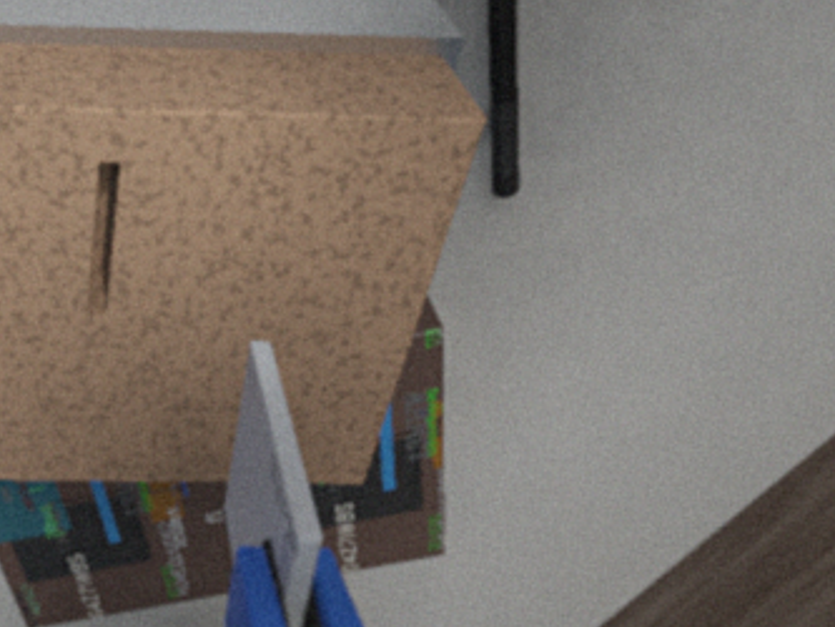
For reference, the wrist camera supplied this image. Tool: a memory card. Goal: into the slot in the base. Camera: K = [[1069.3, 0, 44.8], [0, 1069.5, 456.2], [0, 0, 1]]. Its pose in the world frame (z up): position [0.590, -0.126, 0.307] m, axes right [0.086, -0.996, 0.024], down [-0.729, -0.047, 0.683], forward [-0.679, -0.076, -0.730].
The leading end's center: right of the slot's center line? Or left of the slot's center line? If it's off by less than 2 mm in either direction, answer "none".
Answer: Right

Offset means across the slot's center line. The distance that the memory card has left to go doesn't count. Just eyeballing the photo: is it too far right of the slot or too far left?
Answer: It's too far right.

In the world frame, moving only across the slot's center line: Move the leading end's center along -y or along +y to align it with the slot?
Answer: +y

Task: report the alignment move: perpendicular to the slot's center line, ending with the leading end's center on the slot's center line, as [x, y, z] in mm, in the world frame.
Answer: [-0.9, 14.0, 0.0]

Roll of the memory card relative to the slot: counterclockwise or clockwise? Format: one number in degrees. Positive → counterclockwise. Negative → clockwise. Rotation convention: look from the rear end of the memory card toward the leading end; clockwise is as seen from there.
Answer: 1

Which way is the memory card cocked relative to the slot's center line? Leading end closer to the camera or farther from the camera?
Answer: Farther

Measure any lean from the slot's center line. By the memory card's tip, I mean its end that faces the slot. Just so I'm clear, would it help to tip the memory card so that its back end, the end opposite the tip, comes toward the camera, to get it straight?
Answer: No

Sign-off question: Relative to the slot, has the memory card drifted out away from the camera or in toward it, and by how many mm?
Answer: Out away from the camera, 3.3 mm

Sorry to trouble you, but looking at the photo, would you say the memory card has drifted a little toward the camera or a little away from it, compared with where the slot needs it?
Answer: away

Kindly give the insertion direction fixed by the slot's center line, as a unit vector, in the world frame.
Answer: [0.00, 0.00, -1.00]

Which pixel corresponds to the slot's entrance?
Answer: (102, 242)

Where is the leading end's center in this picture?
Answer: (245, 429)

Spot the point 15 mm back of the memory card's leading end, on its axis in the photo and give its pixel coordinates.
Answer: (263, 514)

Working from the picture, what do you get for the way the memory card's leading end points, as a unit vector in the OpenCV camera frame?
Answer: [0.02, -0.62, 0.79]

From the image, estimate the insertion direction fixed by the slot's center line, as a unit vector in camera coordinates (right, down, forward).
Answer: [-0.02, -0.68, 0.73]

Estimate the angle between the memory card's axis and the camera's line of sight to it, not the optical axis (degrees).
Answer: 37°

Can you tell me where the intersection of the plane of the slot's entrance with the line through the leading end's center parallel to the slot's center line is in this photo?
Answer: (200, 242)

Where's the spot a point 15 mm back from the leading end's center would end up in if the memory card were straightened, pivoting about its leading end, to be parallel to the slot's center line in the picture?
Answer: (268, 523)
